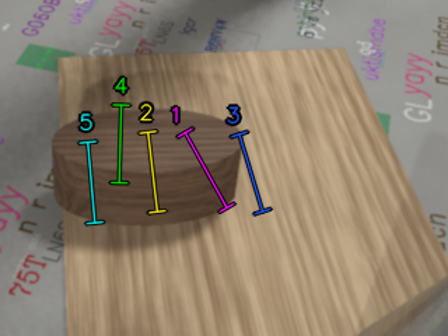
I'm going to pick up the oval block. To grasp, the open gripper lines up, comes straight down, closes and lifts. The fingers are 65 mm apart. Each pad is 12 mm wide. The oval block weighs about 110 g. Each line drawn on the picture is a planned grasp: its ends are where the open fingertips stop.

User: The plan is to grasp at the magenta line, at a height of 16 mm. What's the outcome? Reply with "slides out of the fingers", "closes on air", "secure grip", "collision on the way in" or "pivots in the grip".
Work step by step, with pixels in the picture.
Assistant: Open fingertips: (185, 132) and (226, 207)
Way in: clear.
The fingers overlap it by 25 mm from their tips.
Width at the pads: 45 mm
Once gripped, the pads press on it about 15° from head-on.
Weight: about 110 g
Center of mass: (146, 166), 34 mm horizontally from the middle of where it's gripped
The pads can hold that.
Answer: secure grip
